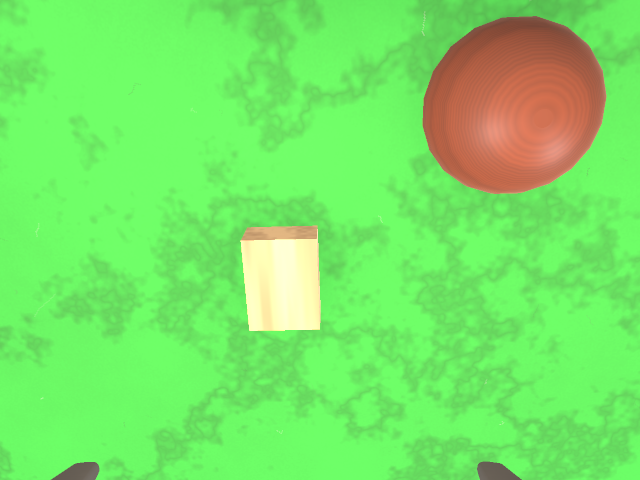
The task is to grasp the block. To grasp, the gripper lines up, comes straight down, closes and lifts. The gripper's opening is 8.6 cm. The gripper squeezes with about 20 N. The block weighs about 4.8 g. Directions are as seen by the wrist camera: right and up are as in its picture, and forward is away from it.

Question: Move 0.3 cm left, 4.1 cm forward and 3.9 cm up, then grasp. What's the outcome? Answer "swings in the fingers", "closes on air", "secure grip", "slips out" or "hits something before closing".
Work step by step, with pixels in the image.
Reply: Open fingertips: (152, 282) and (425, 280)
Their height above the table: 0.6 cm
Way in: clear.
The fingers overlap it by 0.6 cm from their tips.
Width at the pads: 2.1 cm
Once gripped, the pads press on it head-on.
Weight: about 4.8 g
Center of mass: (283, 278), 0.1 cm horizontally from the middle of where it's gripped
The pads can hold that.
Answer: secure grip
